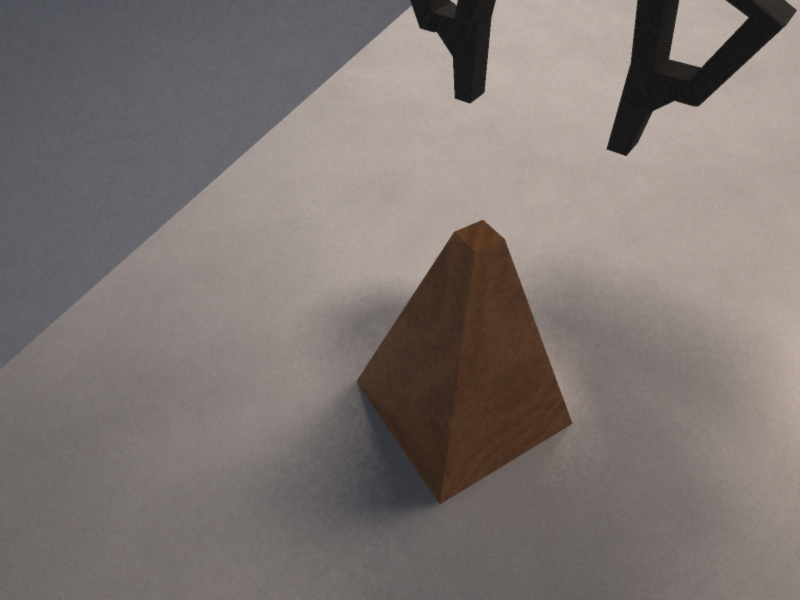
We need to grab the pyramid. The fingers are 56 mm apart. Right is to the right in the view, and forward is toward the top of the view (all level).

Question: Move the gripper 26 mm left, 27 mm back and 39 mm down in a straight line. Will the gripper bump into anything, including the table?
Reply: No.
